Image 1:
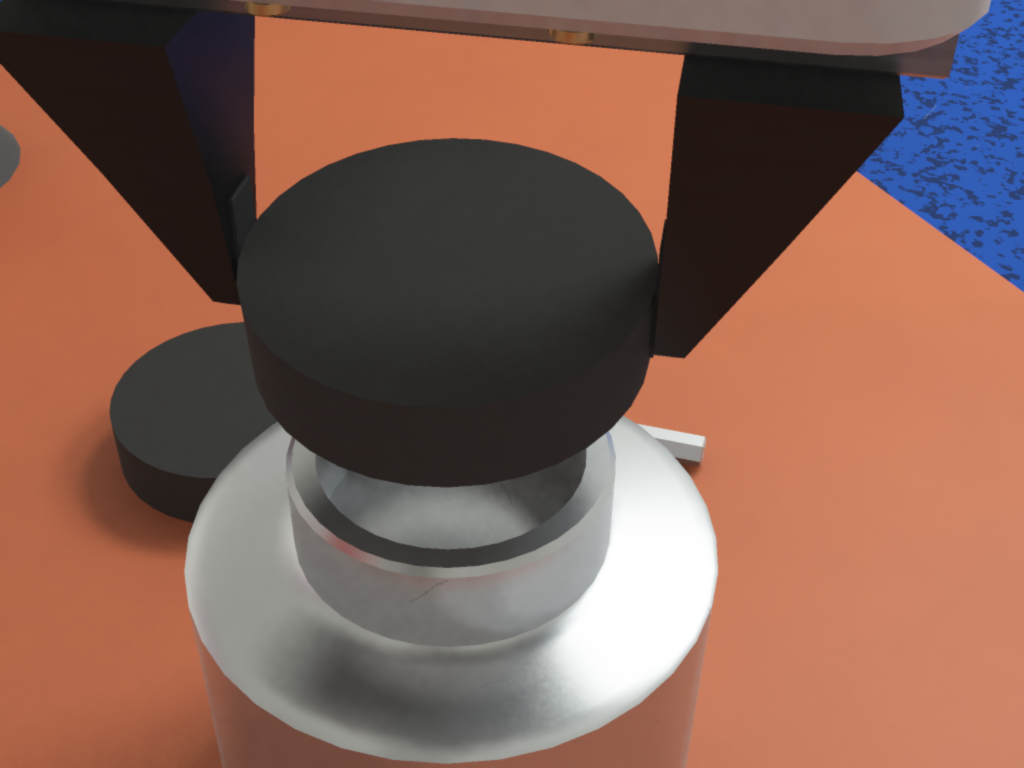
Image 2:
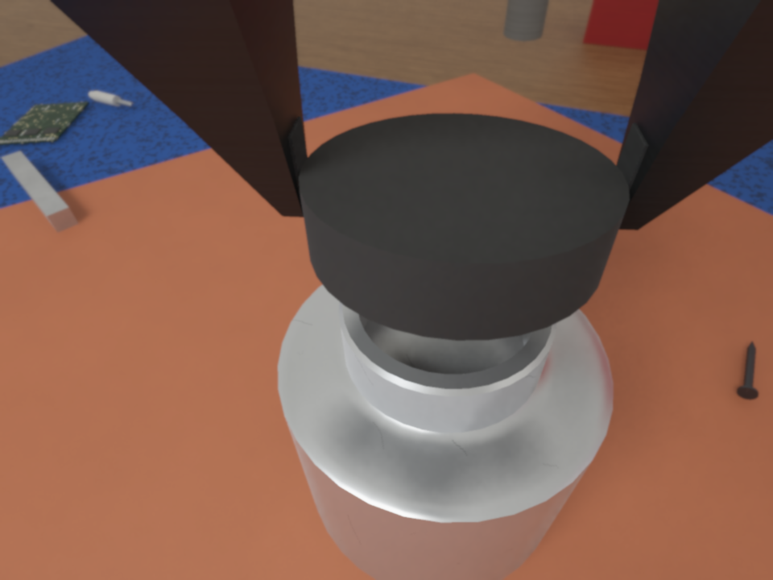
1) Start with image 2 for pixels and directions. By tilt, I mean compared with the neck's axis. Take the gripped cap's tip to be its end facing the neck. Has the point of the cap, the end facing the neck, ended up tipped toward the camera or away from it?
Toward the camera
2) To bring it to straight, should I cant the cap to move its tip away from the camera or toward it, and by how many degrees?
Tip away from the camera, 5.1°
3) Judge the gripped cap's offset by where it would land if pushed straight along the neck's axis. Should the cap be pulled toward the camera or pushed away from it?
pushed
